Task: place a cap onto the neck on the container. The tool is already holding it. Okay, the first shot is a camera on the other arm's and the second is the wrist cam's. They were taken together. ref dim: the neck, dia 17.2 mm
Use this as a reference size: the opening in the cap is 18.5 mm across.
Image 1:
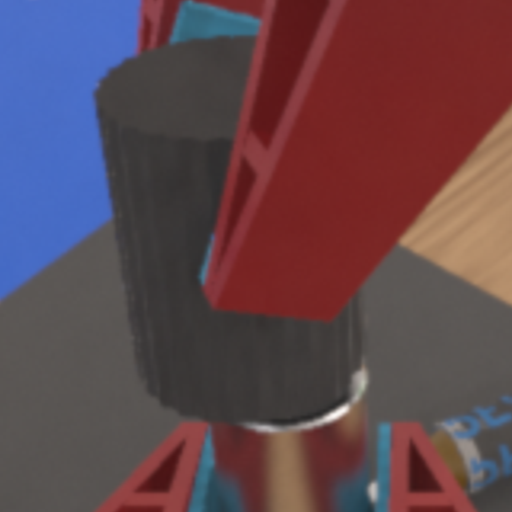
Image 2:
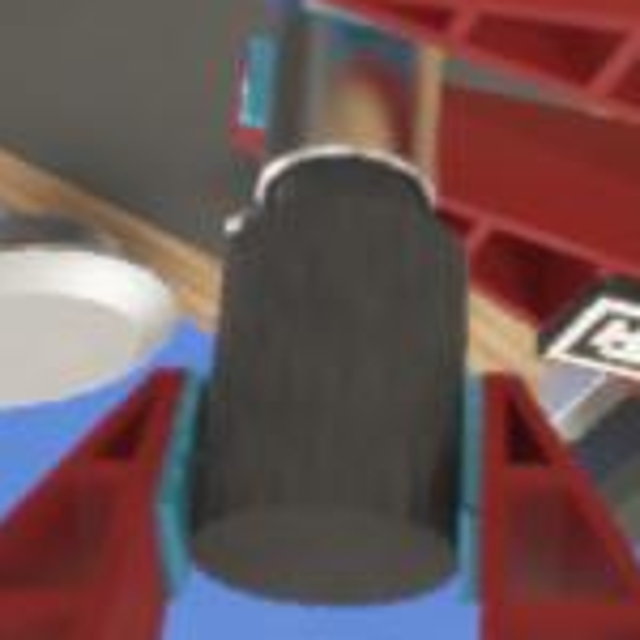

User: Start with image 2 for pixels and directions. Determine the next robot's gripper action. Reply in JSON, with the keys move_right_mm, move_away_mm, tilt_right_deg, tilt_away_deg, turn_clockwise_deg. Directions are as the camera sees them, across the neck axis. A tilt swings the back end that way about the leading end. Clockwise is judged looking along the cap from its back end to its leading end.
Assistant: {"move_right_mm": -0.6, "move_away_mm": -3.4, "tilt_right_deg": 0, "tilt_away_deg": 0, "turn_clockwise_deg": 0}
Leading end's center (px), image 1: (252, 350)
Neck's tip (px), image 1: (285, 376)
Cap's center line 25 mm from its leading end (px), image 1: (232, 131)
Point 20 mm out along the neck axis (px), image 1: (273, 212)
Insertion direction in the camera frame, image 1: [0.00, 0.85, 0.53]
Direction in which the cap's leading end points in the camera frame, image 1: [0.00, 0.85, 0.53]
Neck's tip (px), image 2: (346, 202)
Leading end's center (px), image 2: (348, 261)
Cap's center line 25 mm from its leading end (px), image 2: (329, 506)
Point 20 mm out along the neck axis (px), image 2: (331, 389)
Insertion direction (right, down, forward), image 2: [0.02, -0.80, 0.60]
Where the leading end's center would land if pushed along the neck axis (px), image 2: (351, 221)
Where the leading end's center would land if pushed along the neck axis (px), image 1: (255, 385)
